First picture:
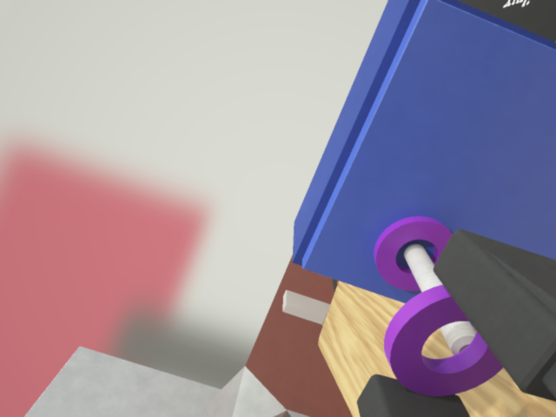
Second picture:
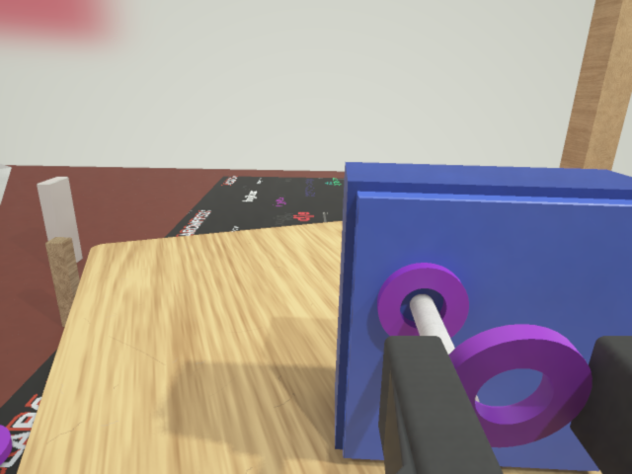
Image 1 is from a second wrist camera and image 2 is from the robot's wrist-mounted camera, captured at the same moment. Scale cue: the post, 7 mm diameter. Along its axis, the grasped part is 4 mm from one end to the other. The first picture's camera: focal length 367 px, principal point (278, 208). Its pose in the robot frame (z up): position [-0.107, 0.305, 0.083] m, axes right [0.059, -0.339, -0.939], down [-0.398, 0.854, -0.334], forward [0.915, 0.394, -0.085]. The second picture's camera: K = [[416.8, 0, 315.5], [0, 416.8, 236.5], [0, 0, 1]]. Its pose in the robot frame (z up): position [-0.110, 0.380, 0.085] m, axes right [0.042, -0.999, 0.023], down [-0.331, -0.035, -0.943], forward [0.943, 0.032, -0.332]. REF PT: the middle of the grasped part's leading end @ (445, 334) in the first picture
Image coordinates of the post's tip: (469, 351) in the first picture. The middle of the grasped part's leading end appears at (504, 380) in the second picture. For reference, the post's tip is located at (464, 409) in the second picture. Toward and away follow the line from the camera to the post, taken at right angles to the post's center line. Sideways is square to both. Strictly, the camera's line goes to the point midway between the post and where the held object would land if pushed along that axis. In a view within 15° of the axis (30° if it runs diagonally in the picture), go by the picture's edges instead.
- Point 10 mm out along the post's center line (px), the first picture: (489, 388)
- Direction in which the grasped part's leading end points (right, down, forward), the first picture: [-0.08, -0.39, 0.92]
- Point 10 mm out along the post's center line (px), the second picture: (480, 449)
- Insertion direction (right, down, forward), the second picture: [0.04, -0.33, 0.94]
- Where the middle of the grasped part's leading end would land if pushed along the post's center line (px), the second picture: (497, 367)
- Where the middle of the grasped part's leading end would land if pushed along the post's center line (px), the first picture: (438, 321)
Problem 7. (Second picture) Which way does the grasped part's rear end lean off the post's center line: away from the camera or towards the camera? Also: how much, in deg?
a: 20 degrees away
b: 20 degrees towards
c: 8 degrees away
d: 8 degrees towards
c
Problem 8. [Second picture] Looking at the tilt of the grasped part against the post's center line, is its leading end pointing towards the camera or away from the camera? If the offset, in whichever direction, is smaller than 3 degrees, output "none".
Towards
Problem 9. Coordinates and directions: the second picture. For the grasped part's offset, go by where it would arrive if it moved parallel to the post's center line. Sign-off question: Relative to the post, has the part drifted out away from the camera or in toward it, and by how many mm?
In toward the camera, 6.7 mm
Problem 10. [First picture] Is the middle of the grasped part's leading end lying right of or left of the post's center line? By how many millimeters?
Left, 2.7 mm
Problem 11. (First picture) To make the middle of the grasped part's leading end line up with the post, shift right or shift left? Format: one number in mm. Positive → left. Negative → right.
-2.7
